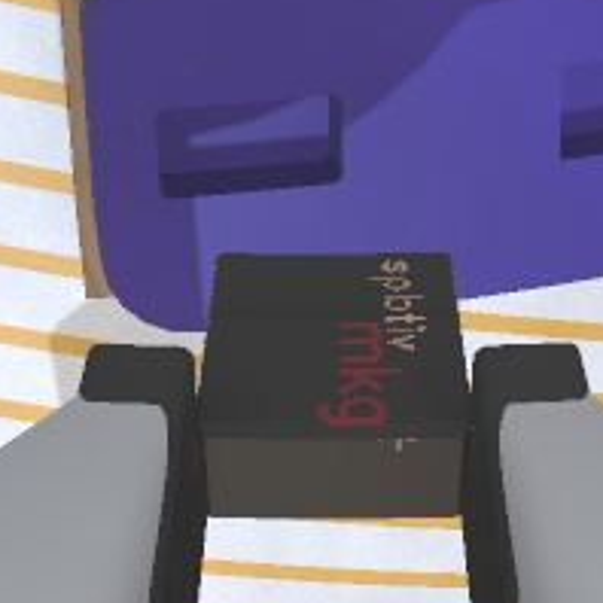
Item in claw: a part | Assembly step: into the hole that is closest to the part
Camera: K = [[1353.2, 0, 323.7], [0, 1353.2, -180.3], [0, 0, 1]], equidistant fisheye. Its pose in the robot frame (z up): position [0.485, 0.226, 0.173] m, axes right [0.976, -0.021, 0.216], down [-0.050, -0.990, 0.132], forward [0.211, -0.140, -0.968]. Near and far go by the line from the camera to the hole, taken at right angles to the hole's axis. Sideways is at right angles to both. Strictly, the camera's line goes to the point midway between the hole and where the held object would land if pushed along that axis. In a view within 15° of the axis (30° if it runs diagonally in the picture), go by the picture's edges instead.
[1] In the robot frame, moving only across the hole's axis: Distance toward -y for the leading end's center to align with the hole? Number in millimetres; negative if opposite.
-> -1
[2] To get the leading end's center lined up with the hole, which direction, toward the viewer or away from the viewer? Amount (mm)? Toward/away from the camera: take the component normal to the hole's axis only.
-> 1 mm toward
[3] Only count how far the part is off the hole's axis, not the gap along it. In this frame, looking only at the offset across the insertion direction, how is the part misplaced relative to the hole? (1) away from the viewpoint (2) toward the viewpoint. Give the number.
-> 1
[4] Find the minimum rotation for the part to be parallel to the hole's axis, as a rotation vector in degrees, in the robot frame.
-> [-8, 13, 0]
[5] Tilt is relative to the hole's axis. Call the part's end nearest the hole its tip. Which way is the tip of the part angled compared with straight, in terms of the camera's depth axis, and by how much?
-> Toward the camera, 3.2°
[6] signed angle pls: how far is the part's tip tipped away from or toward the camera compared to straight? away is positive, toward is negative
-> -3.2°
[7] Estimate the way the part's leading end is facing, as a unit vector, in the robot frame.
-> [0.22, 0.14, -0.96]
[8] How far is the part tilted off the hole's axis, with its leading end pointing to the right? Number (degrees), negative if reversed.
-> 14.9
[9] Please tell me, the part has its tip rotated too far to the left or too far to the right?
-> Too far to the right.
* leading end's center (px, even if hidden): (333, 295)
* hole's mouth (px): (251, 147)
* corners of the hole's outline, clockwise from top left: (155, 109), (342, 93), (343, 182), (160, 200)
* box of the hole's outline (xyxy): [155, 93, 343, 200]
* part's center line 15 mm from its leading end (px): (333, 407)
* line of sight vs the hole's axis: 23.4°
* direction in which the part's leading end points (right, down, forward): [0.00, -0.28, 0.96]
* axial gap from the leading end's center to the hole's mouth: 35 mm
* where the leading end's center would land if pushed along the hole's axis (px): (263, 151)
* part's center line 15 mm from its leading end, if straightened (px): (377, 382)
